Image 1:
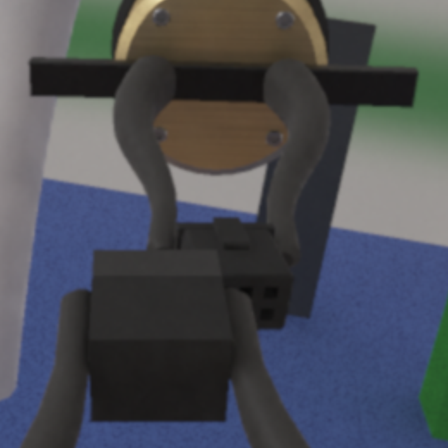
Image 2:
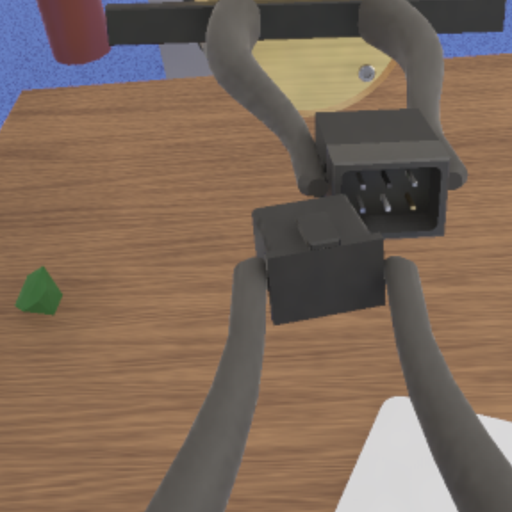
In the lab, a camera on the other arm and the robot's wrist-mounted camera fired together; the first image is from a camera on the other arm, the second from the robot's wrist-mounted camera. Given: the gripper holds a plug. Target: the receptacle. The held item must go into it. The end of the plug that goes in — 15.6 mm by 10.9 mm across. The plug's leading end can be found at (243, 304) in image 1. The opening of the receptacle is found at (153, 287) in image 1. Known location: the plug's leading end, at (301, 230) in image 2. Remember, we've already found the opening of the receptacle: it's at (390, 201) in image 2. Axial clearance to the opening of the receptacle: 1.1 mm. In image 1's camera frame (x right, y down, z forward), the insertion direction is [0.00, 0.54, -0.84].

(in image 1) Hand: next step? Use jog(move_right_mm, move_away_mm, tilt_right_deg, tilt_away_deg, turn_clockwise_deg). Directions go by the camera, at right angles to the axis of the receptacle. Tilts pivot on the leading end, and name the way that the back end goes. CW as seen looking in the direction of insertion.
jog(-13.8, -6.1, 7, 1, 4)
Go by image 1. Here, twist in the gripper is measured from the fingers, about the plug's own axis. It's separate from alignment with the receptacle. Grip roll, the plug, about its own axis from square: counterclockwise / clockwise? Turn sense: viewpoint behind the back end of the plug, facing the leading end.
Counterclockwise
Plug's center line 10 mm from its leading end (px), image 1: (229, 272)
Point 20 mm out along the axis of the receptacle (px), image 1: (150, 227)
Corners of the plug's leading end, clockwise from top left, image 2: (250, 208), (346, 192), (349, 251), (257, 267)
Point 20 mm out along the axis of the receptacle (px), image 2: (417, 260)
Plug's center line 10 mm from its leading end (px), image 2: (316, 259)
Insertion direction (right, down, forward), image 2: [-0.10, -0.46, 0.88]
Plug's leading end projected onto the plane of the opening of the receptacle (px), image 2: (300, 227)
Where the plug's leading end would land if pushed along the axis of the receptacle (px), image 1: (244, 307)
